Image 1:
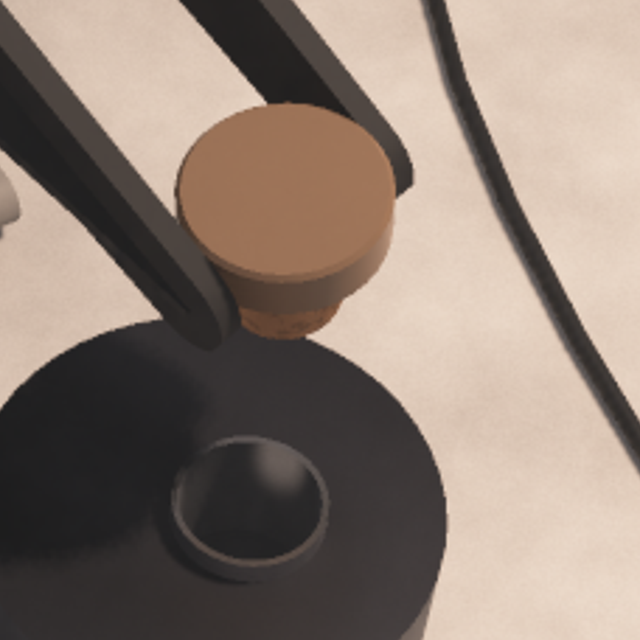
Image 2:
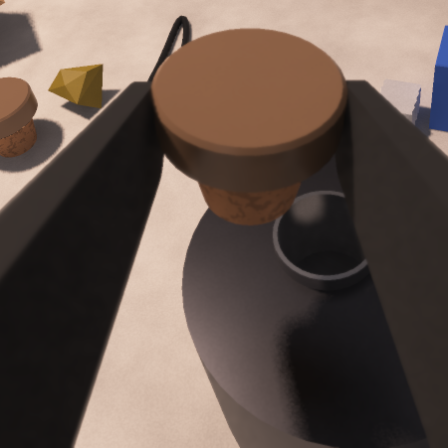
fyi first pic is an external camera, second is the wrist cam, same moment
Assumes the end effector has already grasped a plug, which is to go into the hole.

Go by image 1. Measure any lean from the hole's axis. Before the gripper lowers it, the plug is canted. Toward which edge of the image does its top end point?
Left
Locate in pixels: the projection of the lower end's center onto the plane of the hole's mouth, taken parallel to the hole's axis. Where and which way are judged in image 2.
[268, 275]
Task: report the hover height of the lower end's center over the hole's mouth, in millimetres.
39 mm
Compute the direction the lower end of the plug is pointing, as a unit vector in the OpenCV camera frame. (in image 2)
[0.02, 0.77, 0.64]
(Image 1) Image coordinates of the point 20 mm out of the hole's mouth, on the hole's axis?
[258, 440]
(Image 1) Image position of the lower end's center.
[284, 289]
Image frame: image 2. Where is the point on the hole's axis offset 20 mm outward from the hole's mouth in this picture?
[321, 188]
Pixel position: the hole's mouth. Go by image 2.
[325, 232]
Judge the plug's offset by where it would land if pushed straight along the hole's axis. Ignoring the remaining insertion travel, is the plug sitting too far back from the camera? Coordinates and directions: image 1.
Yes.
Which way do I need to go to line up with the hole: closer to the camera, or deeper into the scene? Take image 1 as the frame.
Closer to the camera.
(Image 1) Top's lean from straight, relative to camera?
6° toward the camera.
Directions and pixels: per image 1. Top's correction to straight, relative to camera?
6° away from the camera.
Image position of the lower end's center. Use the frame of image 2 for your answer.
[249, 186]
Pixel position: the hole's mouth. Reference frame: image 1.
[250, 500]
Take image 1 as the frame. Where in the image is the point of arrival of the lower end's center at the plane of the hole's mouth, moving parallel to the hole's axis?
[266, 413]
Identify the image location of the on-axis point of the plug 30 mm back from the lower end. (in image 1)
[284, 194]
